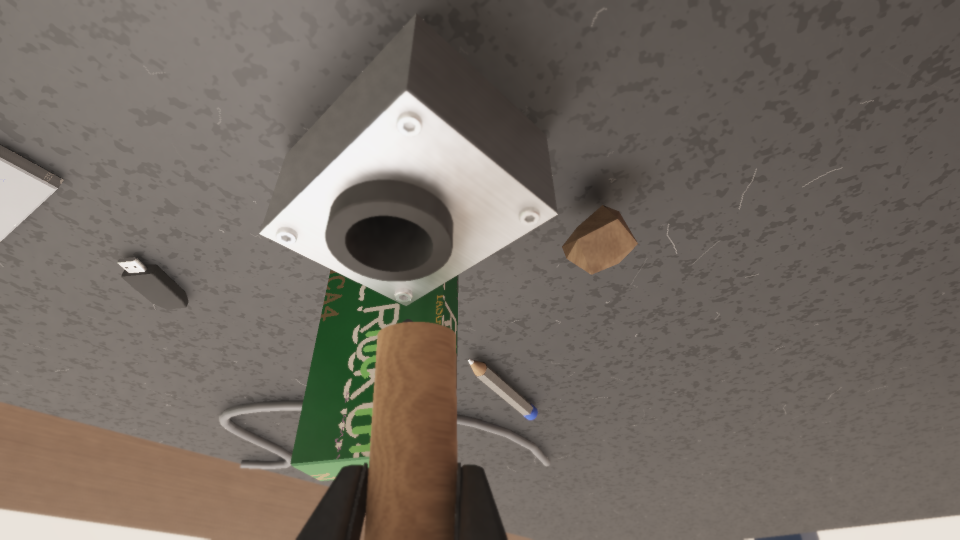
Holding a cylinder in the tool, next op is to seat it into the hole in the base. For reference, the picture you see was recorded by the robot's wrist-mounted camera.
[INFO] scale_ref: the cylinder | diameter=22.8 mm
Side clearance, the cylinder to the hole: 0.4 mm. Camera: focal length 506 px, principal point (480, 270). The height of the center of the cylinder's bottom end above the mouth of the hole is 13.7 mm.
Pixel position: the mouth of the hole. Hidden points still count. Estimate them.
(389, 245)
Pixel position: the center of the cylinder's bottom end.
(417, 336)
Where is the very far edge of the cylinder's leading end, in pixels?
(414, 349)
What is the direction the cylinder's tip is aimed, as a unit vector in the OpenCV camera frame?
[-0.03, -0.88, 0.47]
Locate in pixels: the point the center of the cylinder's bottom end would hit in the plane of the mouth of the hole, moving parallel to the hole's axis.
(419, 297)
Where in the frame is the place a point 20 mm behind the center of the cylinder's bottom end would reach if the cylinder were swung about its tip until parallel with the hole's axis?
(412, 402)
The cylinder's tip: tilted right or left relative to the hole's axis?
Left
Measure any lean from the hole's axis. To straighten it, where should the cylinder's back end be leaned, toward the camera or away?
It should be leaned toward the camera.
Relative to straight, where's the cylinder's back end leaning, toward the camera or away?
It's leaning away from the camera.
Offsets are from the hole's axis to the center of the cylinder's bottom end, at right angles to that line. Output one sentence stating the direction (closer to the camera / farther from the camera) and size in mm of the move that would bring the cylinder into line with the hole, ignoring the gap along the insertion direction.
Move it 23.8 mm closer to the camera.
